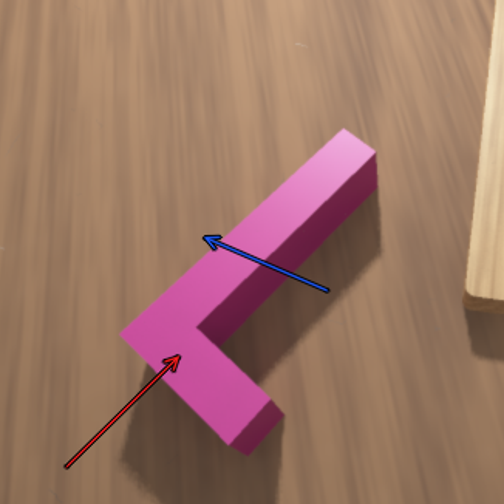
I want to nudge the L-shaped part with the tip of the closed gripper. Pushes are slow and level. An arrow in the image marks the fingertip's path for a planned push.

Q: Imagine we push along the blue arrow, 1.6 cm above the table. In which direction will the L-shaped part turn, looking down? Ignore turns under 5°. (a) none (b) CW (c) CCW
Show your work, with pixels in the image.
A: The push goes from (327, 290) to (205, 237).
In the image, it goes mostly left.
The center of mass is at (256, 282).
The push's line passes above the center of mass.
Pushing left, above the center of mass, turns it counterclockwise.
Answer: c
